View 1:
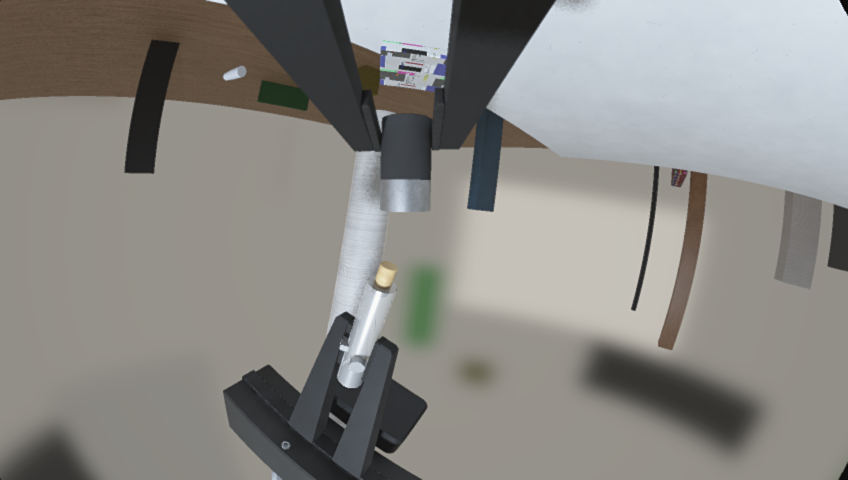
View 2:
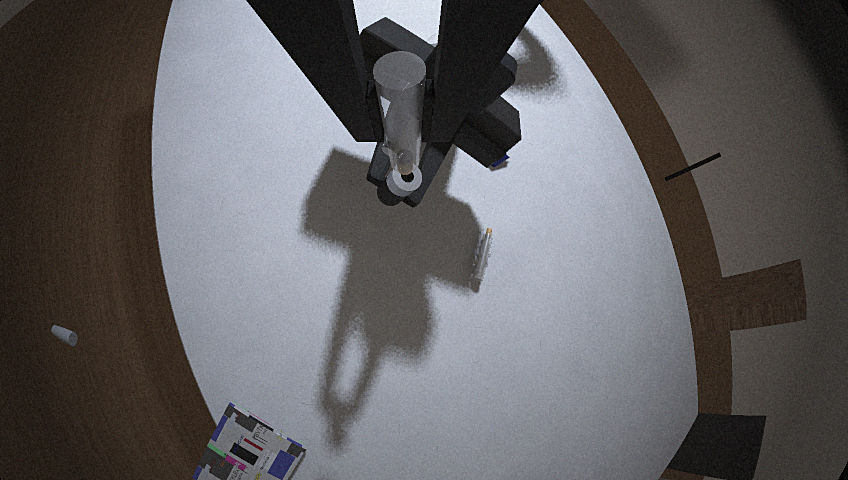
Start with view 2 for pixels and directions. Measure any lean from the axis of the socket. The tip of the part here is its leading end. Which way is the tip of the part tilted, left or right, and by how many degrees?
Right, 22 degrees

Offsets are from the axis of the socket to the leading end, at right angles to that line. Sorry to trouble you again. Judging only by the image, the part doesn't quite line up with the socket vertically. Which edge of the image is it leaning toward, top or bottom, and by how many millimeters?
Bottom, 4.5 mm

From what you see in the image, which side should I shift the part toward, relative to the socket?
The right

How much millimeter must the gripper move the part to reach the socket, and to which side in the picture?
7.3 mm to the right

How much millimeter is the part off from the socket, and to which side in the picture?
7.3 mm to the left
